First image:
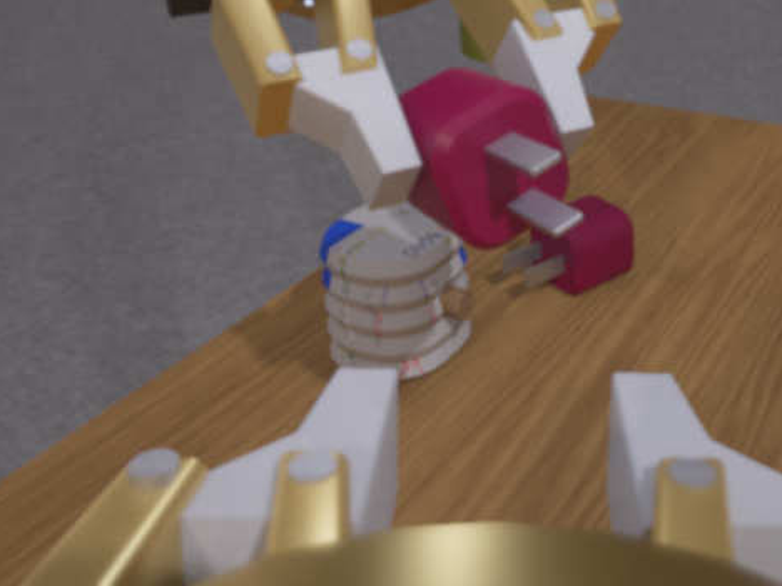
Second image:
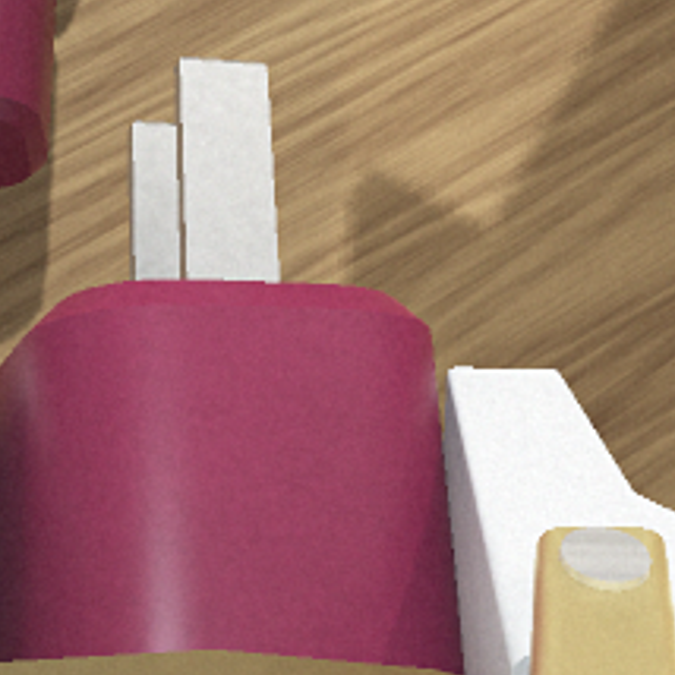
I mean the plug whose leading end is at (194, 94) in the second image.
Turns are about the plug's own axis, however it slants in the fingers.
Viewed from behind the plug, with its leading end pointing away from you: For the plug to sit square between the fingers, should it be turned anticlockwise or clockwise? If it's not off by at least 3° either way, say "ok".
anticlockwise
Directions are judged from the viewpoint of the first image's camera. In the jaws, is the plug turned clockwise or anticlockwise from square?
anticlockwise
